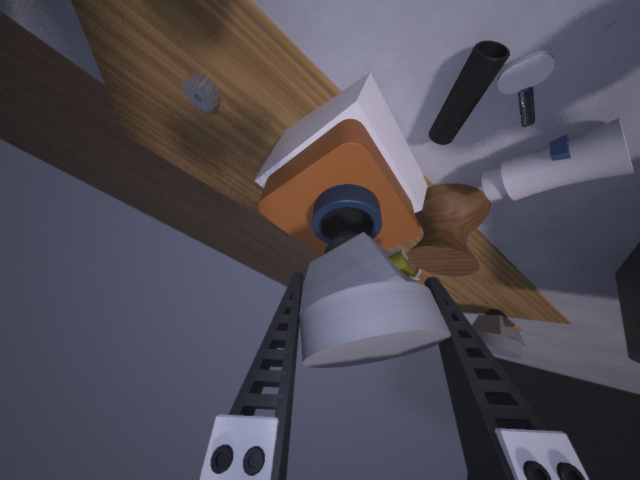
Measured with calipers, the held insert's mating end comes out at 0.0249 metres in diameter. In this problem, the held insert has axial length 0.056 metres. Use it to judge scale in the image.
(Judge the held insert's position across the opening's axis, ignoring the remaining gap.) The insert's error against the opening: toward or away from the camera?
Away

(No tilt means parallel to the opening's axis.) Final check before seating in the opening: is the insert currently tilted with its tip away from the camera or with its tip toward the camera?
It is tilted with its tip 2° toward the camera.

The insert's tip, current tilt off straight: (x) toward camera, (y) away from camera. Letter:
x

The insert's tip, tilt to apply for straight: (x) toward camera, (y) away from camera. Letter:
y

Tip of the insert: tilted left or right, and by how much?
Left by 12°

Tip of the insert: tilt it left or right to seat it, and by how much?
Right by 12°
